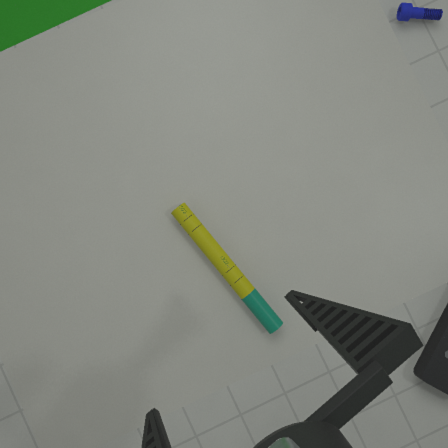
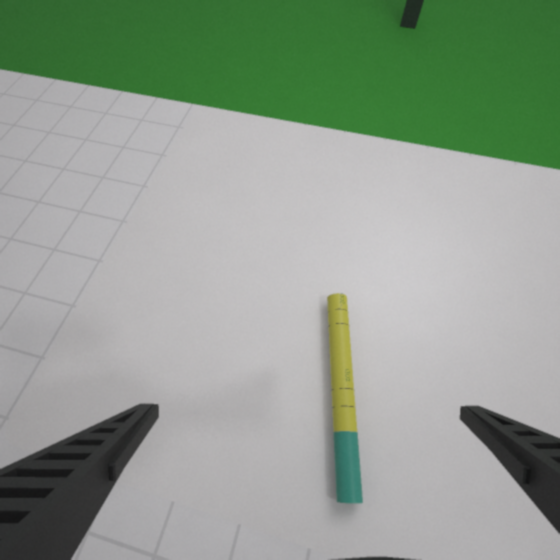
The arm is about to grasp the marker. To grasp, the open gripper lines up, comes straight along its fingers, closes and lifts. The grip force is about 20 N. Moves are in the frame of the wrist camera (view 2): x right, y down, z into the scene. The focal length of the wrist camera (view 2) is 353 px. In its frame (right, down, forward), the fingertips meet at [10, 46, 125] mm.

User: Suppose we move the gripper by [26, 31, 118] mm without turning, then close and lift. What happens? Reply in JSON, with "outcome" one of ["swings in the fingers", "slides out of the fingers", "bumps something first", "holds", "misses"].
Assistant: {"outcome": "slides out of the fingers"}

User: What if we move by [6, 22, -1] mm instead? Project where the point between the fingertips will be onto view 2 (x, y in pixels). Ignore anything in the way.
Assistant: [327, 475]

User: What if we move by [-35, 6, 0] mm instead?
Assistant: [209, 428]

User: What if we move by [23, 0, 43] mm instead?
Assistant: [350, 377]

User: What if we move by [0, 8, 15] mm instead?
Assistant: [305, 417]
